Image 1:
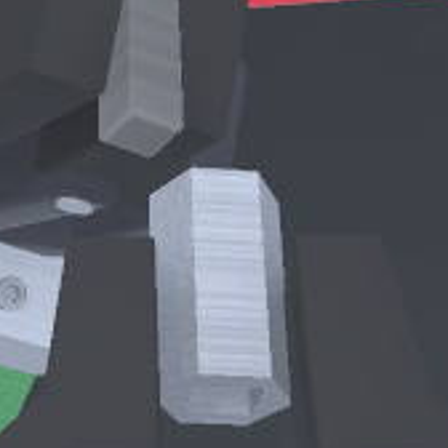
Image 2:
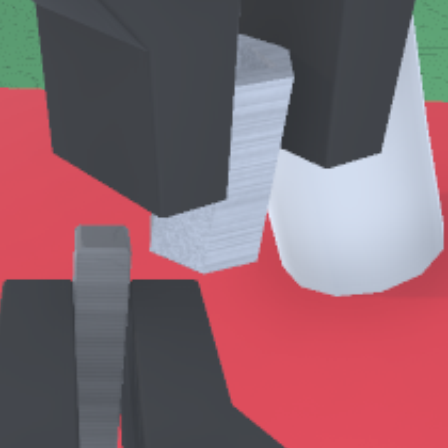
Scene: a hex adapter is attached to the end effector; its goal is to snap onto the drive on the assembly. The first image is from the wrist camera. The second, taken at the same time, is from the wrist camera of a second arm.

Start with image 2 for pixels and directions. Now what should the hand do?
Tilt the hex adapter's tail end 2° to the left and 3° away from the viewer, pivoting on its leading end. Turn it 25° clockwise, as seen from its tail end. Move the hex adapter 11.3 mm to the left and 1.8 mm away from the viewer. Then push it straight on.
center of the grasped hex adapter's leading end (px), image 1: (213, 197)
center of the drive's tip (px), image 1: (141, 137)
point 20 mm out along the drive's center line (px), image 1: (144, 311)
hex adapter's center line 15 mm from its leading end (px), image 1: (220, 328)
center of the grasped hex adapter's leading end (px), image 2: (202, 241)
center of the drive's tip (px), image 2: (103, 236)
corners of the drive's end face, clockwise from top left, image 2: (79, 224), (124, 225), (127, 248), (81, 247)
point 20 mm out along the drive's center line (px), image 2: (112, 74)
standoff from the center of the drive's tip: 1.4 mm
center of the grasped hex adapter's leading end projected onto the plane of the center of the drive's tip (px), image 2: (200, 251)
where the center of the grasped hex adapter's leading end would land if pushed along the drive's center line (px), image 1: (213, 186)
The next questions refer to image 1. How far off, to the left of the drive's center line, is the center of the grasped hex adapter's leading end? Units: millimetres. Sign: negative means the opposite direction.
-7.1
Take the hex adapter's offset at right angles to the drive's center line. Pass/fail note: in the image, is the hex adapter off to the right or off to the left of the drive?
Off to the right
